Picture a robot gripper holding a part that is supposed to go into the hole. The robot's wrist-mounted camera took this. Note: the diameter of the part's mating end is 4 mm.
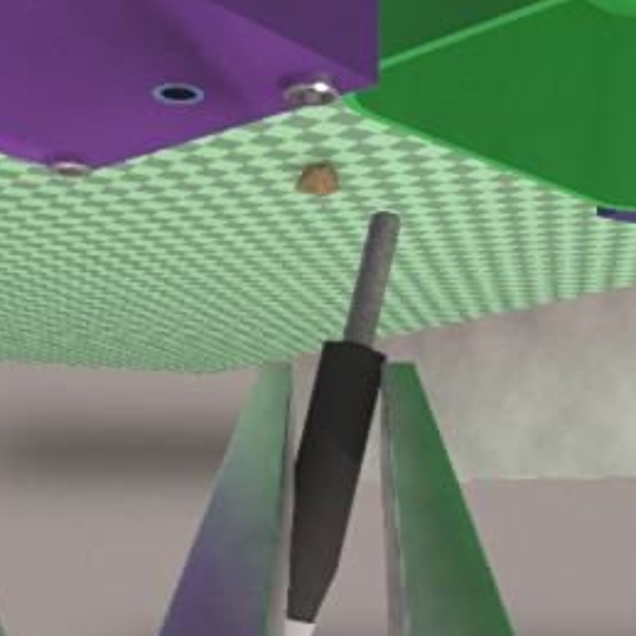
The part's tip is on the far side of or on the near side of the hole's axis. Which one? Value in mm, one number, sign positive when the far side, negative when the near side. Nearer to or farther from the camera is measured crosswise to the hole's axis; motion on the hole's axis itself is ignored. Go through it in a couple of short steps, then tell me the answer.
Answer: Tip at (387, 214), hole at (178, 93)
Gap along the axis ≈ 10.7 mm
Pushed straight in, it lands at (387, 133)
Its miss has a component of 35.5 px to the far side
Scale that way ≈ 2.88 px/mm
Offset = 35.5 / 2.88 = 12.3 mm
=> 12.3
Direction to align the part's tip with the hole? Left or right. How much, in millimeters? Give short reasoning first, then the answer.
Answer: Tip at (387, 214), hole at (178, 93)
Gap along the axis ≈ 10.7 mm
Pushed straight in, it lands at (387, 133)
Its miss has a component of 208.2 px right
Scale that way ≈ 8.13 px/mm
Offset = 208.2 / 8.13 = 25.6 mm
=> left, 25.6 mm
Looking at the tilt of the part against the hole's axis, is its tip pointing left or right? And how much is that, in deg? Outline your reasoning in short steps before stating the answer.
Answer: Tip at (387, 214)
50 mm back along its center line: (297, 595)
If it were straight, that would be at (388, 605)
The difference has a component of 90.9 px left
At about 7.93 px/mm, that's 90.9 / 7.93 = 11.5 mm
Its tail end leans asin(11.5 / 50) = 13° that way, so its tip points right
=> right, 13°
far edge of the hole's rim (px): (180, 100)
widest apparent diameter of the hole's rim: 37 px
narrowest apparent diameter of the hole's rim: 13 px
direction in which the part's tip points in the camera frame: [0.23, -0.97, 0.07]
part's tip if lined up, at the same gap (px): (177, 184)
